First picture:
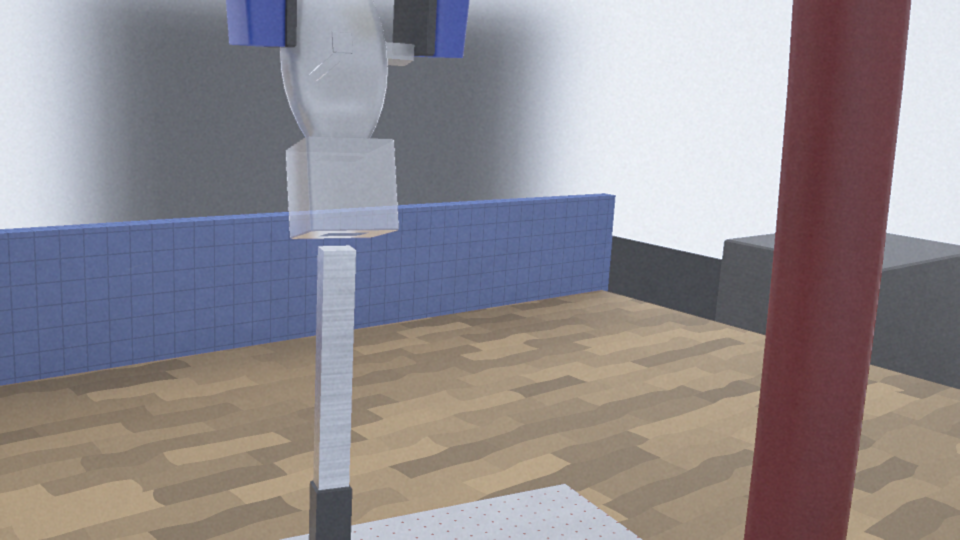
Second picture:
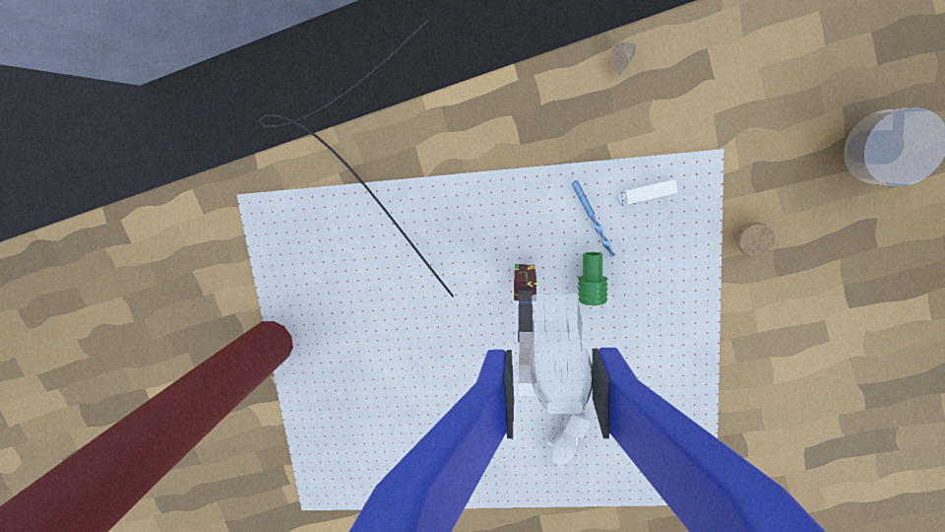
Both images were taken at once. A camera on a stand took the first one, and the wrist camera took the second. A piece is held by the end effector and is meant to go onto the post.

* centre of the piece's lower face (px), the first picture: [343, 234]
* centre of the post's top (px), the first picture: [336, 248]
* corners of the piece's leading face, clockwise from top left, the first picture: [288, 239], [311, 231], [400, 229], [372, 237]
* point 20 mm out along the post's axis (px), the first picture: [338, 172]
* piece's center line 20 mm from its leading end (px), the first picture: [338, 142]
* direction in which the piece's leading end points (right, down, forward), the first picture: [0.06, 1.00, -0.04]
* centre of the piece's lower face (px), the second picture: [554, 310]
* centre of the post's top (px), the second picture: [527, 389]
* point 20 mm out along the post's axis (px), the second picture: [527, 411]
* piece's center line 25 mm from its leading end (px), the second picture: [558, 346]
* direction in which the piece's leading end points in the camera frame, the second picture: [0.09, -0.49, 0.86]
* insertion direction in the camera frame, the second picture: [0.10, -0.24, 0.97]
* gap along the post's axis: 12 mm
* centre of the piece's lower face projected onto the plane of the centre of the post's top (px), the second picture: [553, 301]
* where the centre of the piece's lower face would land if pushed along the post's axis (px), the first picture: [342, 288]
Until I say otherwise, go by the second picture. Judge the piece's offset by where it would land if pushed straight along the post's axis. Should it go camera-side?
No.
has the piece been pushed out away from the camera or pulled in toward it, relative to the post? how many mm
pulled in toward the camera, 43 mm
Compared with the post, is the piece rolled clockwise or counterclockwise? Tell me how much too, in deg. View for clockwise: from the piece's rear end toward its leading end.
4° counterclockwise
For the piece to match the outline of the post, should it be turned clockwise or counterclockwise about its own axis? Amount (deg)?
4° clockwise
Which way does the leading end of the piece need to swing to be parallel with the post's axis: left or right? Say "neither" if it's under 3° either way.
neither
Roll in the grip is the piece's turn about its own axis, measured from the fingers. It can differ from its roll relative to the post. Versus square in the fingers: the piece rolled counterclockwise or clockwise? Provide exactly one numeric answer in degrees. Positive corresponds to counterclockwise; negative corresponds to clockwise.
0
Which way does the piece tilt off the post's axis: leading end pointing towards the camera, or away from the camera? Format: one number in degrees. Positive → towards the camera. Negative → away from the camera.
16
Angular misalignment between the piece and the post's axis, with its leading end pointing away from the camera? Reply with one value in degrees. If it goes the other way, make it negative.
-16
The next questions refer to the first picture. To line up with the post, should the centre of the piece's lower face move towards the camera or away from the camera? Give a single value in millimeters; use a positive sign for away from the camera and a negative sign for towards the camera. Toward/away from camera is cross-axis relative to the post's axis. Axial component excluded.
46
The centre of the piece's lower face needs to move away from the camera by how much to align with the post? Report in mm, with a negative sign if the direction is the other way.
46
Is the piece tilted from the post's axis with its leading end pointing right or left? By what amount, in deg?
4° right
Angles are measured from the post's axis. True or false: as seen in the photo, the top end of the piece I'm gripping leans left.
True
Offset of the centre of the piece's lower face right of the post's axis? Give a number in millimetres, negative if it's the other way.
2
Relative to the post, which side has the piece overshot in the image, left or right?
Right
